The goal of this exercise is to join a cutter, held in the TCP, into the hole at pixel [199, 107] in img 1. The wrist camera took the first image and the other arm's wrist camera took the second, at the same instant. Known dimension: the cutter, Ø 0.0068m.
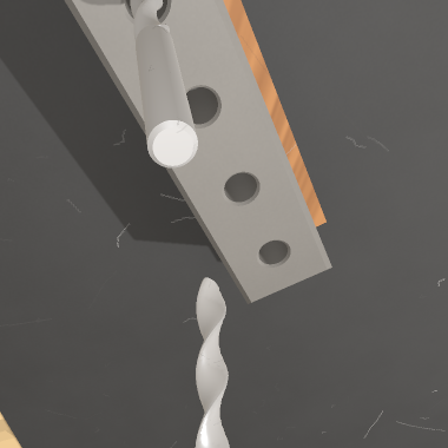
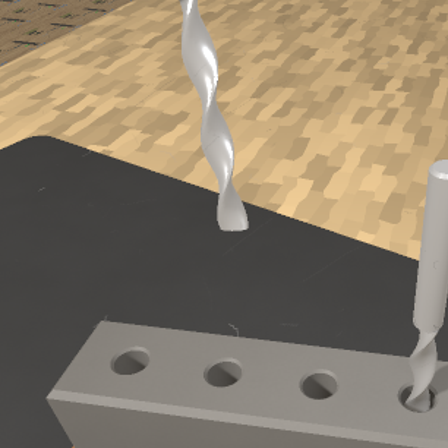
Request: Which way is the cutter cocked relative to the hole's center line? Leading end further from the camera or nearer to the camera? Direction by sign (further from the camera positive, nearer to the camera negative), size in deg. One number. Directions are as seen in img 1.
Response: -9
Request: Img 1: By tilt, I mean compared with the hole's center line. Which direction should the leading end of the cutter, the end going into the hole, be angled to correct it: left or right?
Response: left
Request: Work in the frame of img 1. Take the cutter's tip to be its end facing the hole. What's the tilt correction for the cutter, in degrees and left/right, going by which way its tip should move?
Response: 9° left
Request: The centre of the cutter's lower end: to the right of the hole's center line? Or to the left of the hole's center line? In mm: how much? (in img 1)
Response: left, 7 mm
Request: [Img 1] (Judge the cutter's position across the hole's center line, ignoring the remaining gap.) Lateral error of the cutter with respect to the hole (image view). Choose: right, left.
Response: Left
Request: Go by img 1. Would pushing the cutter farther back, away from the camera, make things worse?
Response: Yes
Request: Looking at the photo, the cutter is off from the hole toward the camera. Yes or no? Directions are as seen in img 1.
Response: No
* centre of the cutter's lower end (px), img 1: (211, 286)
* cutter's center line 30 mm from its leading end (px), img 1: (212, 405)
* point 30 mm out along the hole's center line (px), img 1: (217, 171)
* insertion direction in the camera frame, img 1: [-0.13, -0.72, 0.69]
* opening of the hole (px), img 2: (319, 384)
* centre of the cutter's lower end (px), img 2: (234, 228)
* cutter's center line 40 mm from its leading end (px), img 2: (195, 35)
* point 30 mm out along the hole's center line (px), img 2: (314, 295)
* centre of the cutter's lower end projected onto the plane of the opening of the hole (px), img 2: (253, 340)
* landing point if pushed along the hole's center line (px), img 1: (192, 198)
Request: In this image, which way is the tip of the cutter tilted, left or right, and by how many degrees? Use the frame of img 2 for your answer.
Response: Right, 3 degrees
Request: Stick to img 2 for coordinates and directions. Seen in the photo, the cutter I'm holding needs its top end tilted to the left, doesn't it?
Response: No
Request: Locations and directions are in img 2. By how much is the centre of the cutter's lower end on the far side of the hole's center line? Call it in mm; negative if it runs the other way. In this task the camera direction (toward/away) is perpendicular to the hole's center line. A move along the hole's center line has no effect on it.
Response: 19
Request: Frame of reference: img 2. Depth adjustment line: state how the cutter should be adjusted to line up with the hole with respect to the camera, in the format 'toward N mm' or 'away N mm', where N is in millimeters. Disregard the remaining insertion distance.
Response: toward 19 mm
